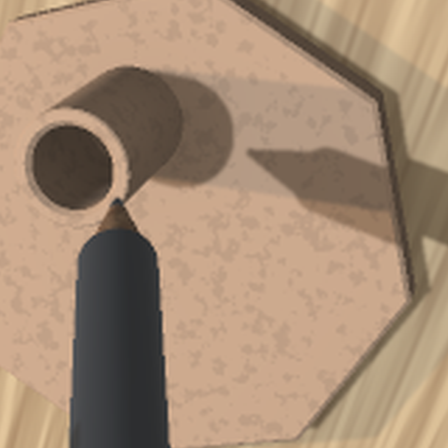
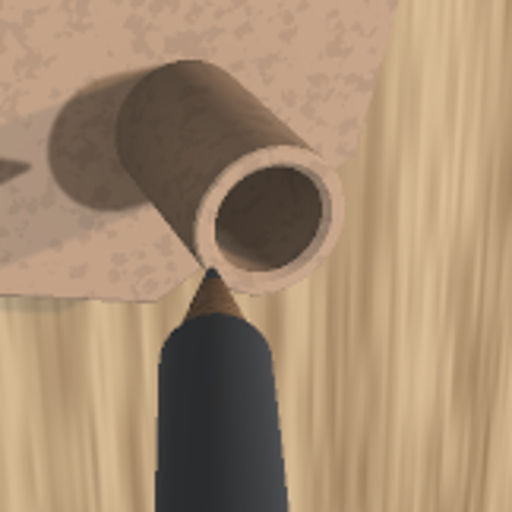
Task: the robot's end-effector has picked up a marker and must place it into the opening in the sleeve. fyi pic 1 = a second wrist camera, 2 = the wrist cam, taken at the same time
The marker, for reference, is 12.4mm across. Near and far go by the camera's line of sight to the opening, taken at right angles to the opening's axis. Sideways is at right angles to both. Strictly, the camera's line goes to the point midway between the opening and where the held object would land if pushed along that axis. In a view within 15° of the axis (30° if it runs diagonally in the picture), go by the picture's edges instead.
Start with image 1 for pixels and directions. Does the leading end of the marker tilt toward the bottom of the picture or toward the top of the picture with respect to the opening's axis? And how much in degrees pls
Up, 7 degrees

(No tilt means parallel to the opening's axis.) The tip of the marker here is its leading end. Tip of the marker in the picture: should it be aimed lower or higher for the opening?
lower

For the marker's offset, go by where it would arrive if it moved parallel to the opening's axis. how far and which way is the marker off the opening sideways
11.0 mm right

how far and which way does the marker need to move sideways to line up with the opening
11.0 mm left

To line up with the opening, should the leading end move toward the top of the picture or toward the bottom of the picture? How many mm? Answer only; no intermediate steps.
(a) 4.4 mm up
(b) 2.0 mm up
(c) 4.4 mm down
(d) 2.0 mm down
b

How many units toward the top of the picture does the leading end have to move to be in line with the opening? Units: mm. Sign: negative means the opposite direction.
2.0

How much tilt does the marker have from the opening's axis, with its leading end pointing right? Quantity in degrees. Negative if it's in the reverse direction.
-18

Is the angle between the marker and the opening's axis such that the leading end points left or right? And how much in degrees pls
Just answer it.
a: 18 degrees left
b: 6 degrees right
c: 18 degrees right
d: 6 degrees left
a
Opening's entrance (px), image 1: (70, 169)
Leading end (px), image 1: (117, 200)
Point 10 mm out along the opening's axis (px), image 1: (49, 186)
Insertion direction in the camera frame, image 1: [0.32, -0.42, 0.85]
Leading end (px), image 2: (211, 270)
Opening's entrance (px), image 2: (271, 223)
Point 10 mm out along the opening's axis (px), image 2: (303, 257)
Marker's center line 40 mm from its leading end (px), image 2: (219, 452)
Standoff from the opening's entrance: 7.5 mm
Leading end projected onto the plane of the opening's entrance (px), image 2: (191, 244)
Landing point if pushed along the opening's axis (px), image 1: (131, 187)
